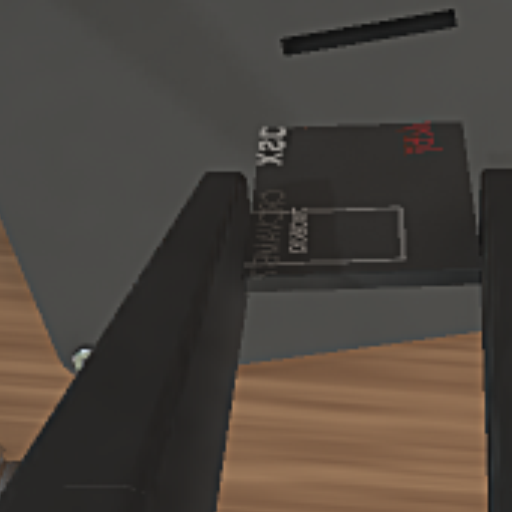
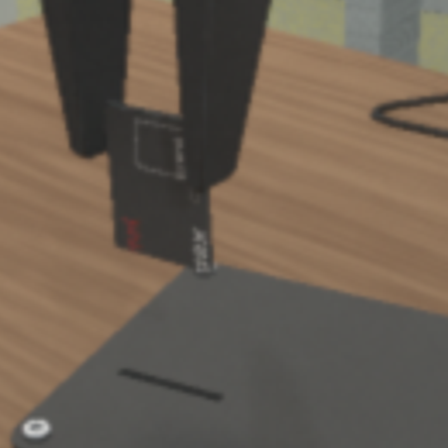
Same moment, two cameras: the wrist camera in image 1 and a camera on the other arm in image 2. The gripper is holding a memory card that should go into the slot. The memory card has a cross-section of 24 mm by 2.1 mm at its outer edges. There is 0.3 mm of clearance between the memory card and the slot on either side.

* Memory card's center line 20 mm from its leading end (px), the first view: [362, 218]

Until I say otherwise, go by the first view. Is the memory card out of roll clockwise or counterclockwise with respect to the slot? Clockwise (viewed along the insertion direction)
Clockwise

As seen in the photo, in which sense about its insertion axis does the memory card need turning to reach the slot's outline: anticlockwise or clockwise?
anticlockwise
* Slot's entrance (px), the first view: [368, 32]
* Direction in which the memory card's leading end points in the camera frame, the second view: [0.04, 0.95, 0.31]
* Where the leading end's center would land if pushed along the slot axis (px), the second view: [164, 384]
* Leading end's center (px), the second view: [163, 258]
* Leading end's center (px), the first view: [362, 131]

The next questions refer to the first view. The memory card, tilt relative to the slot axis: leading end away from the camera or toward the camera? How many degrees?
1° away

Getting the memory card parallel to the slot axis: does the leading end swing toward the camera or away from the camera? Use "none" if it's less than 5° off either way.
none
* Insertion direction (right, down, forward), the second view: [-0.01, 0.94, 0.33]
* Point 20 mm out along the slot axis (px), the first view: [360, 99]

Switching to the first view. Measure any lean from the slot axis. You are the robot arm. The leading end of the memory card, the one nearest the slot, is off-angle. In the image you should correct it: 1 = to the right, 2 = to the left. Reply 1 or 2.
1

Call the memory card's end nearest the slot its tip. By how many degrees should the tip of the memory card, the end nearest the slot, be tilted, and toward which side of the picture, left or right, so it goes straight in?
3° to the right
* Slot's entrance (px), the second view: [169, 384]
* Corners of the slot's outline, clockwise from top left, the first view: [279, 38], [453, 9], [457, 27], [284, 56]
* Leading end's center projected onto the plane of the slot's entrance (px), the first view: [373, 28]
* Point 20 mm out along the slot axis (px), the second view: [168, 301]

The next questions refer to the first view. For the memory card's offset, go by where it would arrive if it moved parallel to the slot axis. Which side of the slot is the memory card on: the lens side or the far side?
the lens side
